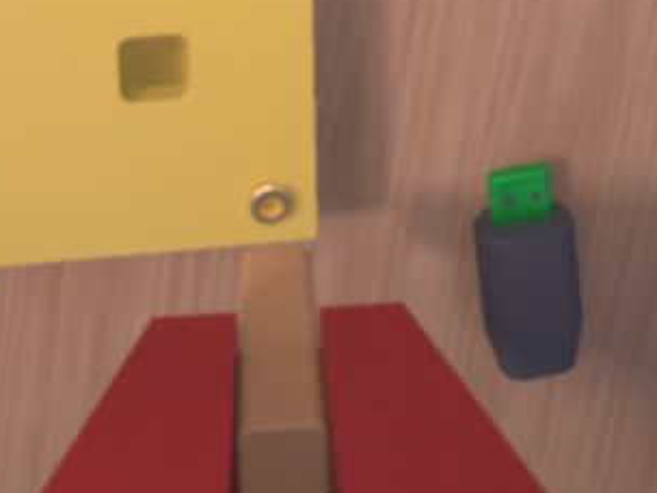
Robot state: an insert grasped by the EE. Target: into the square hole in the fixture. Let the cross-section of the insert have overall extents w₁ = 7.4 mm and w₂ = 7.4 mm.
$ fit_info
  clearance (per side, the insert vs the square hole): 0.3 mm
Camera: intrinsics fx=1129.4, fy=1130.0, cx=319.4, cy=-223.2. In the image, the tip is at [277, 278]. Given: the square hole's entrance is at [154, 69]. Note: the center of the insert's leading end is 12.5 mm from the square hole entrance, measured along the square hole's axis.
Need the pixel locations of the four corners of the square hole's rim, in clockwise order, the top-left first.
[117, 39], [188, 34], [191, 99], [121, 105]
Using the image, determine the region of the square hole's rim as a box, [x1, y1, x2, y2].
[117, 34, 191, 105]
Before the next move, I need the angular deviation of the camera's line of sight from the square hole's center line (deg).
25 degrees
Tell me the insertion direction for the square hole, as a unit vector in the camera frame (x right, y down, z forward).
[-0.12, -0.18, 0.98]
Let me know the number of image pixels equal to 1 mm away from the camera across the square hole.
8.2
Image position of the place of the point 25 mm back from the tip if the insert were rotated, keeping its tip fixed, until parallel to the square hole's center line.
[301, 454]
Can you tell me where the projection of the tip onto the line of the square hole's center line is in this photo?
[152, 121]
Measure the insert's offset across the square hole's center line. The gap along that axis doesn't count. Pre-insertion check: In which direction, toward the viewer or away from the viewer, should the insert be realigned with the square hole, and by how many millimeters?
Toward the viewer, 19.6 mm
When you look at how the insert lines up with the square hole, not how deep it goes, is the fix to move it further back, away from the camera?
No
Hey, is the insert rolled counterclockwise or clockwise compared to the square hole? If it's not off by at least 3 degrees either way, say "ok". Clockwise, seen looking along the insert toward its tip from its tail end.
ok
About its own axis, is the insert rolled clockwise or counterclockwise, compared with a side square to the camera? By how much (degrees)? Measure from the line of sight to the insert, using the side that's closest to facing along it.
0 degrees
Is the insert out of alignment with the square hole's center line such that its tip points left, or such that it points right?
Right
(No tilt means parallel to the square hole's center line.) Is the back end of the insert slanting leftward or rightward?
It slants leftward.
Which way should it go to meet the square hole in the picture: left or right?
Left
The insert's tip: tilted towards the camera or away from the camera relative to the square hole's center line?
Away
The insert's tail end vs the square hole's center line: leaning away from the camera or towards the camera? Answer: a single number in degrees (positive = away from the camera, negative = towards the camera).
-5
